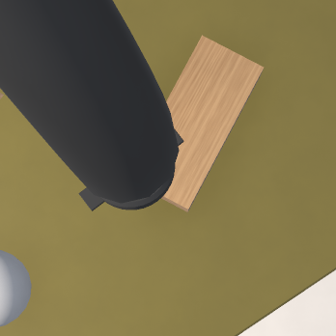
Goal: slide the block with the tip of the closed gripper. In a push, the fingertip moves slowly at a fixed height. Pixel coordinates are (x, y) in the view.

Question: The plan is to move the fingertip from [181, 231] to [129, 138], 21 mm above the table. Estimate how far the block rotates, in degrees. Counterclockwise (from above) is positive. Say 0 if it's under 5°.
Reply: -28
